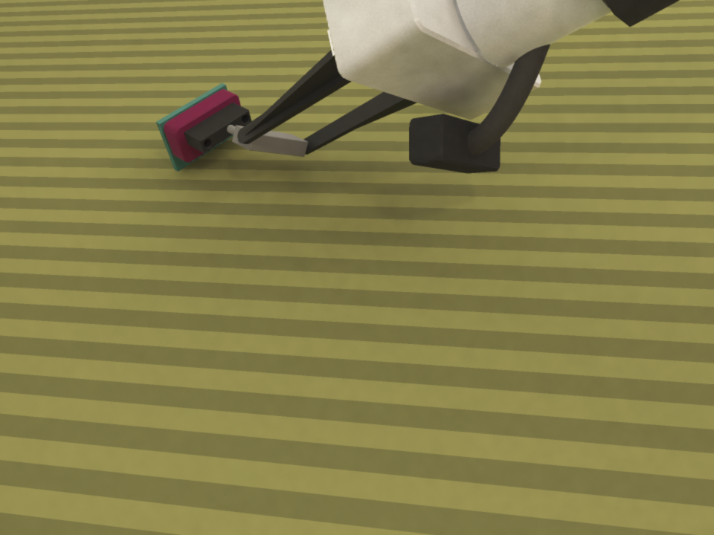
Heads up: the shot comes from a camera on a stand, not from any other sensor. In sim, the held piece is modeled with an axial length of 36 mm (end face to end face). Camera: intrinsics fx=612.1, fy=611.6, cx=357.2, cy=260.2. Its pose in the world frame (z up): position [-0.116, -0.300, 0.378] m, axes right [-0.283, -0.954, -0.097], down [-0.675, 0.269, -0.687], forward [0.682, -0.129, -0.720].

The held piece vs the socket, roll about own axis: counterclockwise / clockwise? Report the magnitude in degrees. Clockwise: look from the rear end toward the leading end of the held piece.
clockwise, 35.4°
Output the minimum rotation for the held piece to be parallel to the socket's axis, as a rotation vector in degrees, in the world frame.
[2, -4, 4]
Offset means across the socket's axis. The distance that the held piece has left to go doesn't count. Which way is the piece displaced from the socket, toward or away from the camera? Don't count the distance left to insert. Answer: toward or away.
away
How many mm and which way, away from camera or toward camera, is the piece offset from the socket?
10.6 mm away from the camera.
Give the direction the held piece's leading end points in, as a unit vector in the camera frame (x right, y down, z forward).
[-0.69, -0.41, 0.60]
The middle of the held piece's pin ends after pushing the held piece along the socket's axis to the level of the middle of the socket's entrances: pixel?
[240, 126]
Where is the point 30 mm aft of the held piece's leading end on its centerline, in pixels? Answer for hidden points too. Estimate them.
[274, 143]
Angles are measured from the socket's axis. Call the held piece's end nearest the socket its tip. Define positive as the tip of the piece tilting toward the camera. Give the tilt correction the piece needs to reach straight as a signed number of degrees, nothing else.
6.0
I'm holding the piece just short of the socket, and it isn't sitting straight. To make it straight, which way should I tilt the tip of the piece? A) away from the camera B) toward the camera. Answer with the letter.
B
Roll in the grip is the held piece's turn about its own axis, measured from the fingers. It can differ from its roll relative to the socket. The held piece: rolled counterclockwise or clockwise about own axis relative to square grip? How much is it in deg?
counterclockwise, 2.0°
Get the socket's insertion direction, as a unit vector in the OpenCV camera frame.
[-0.75, -0.43, 0.51]
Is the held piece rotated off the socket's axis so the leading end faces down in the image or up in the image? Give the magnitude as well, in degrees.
down, 0.1°
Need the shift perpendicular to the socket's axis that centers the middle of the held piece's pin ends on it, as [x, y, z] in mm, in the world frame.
[-6.6, 10.6, 3.4]
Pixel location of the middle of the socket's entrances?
[227, 131]
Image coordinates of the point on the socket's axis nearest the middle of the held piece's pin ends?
[236, 136]
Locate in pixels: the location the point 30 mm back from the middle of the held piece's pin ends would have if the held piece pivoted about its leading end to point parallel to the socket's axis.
[277, 144]
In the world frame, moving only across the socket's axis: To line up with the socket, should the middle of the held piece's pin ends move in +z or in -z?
+z
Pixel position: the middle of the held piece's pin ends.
[250, 131]
